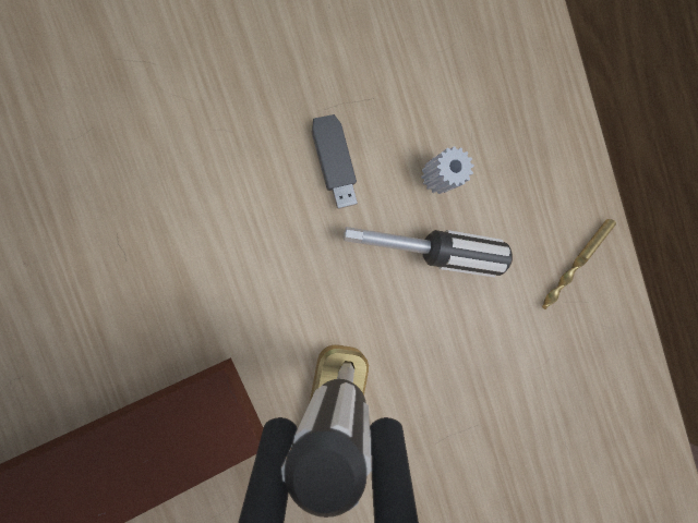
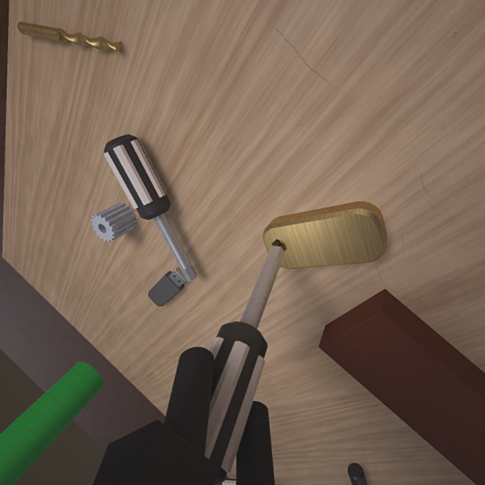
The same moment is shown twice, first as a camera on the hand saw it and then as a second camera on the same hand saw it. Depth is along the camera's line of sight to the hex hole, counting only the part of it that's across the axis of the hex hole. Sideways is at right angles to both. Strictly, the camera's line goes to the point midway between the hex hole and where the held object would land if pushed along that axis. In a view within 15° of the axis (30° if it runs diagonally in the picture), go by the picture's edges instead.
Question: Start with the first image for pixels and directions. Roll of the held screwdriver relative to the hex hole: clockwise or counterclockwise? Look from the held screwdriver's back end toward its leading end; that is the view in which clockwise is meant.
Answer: Counterclockwise
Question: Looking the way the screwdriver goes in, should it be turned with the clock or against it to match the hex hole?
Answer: With it
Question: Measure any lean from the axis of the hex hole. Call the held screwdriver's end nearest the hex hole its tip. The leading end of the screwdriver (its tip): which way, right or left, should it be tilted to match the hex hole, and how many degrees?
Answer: Left, 10.3°
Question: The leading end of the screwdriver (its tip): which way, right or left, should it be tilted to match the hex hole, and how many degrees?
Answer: Left, 10.3°
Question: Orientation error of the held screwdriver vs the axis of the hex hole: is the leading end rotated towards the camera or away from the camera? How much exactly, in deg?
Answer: Away, 9.7°
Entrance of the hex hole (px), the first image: (347,368)
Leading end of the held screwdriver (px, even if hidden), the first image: (347,369)
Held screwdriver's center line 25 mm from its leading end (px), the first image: (344,383)
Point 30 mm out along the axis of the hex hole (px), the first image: (359,388)
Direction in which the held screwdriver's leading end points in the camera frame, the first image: [0.05, 0.06, 1.00]
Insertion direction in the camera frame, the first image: [-0.19, 0.00, 0.98]
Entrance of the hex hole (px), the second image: (279,246)
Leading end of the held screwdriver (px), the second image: (277,250)
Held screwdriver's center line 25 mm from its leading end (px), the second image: (263,285)
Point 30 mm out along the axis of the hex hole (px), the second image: (257,277)
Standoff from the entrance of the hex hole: 3.0 mm
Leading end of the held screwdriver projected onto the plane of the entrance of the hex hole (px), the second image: (279,247)
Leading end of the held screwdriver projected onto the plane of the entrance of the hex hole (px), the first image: (346,367)
